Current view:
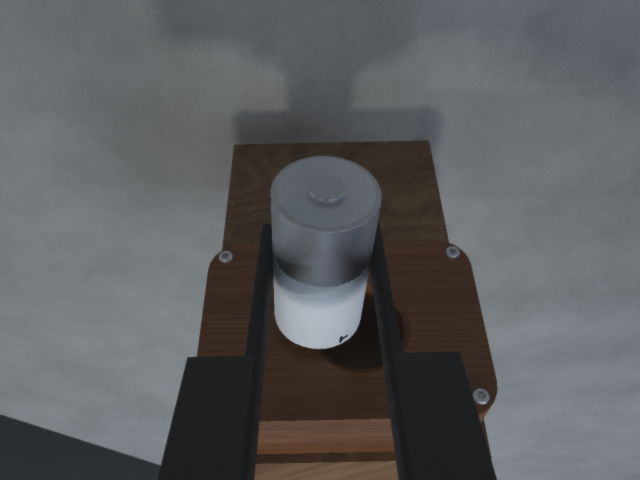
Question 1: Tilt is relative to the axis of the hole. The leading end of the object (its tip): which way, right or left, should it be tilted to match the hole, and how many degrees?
Right, 3.1°
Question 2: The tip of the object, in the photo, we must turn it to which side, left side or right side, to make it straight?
right
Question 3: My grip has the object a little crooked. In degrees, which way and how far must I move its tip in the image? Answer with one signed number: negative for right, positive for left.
-3.1°
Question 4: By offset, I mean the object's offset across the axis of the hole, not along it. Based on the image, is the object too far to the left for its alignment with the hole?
Yes
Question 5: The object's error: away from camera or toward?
Away from the camera.
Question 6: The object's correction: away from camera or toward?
Toward the camera.
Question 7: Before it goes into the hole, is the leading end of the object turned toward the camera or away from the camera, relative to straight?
toward
